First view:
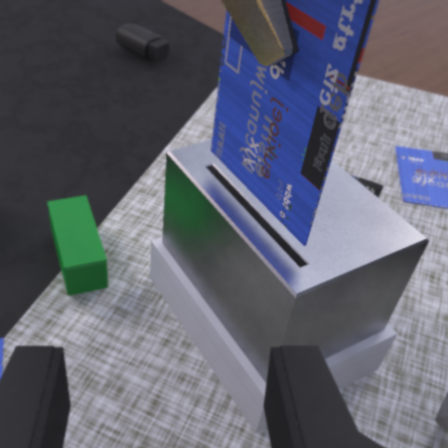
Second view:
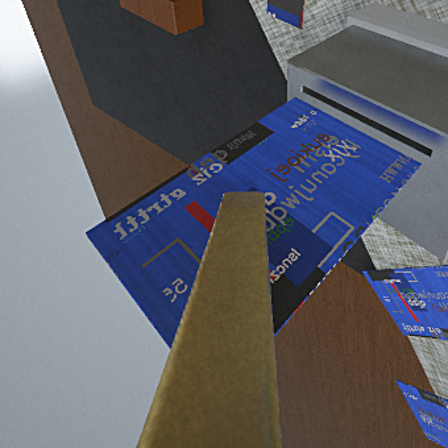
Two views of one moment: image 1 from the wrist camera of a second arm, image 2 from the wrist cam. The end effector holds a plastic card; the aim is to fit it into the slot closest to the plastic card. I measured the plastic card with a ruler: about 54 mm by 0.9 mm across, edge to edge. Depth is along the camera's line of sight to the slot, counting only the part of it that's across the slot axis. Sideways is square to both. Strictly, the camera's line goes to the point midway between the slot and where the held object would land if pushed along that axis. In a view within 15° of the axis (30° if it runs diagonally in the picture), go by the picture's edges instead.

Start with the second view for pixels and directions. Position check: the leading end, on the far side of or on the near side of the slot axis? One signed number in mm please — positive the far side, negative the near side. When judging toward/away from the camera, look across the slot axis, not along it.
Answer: -0.3
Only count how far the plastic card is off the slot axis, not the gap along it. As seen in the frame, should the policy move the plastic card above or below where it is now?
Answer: Above
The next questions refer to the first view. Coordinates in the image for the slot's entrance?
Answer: (252, 210)
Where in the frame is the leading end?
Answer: (254, 194)
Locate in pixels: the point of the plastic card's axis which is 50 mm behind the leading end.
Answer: (281, 51)
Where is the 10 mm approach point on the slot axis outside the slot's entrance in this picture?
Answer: (256, 187)
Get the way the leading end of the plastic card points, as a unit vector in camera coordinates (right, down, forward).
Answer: [-0.04, 0.71, 0.70]
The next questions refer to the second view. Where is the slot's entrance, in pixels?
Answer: (359, 117)
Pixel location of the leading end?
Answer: (351, 127)
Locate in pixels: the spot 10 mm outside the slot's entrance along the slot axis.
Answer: (343, 130)
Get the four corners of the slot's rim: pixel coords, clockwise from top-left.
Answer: (302, 85), (431, 150), (429, 157), (301, 91)
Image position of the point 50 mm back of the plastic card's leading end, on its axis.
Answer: (252, 209)
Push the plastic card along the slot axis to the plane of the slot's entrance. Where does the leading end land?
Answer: (361, 119)
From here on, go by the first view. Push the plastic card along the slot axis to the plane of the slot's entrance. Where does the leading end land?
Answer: (251, 208)
